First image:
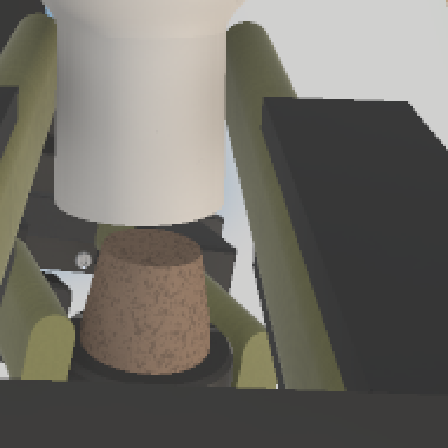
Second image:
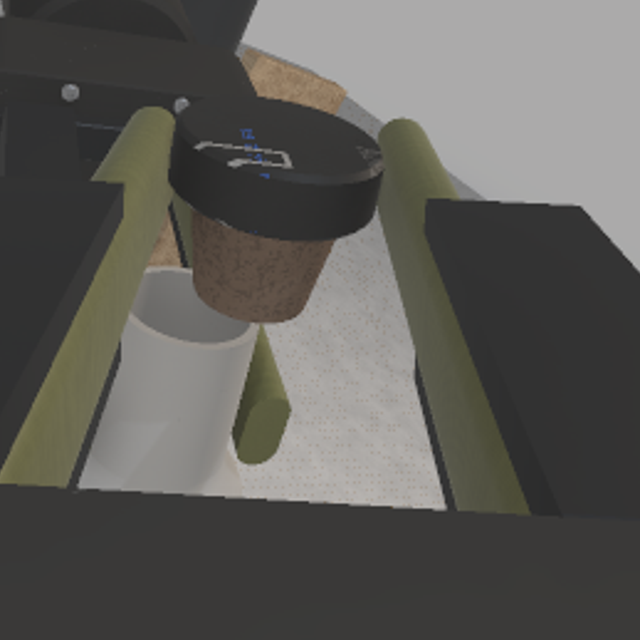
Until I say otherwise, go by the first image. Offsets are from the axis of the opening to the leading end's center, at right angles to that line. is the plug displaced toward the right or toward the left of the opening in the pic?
toward the right
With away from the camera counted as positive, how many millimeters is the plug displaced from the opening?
22 mm
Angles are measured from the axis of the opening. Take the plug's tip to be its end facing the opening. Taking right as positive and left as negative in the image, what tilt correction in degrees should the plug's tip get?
-3.8°
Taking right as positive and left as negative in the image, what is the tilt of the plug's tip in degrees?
3.8°
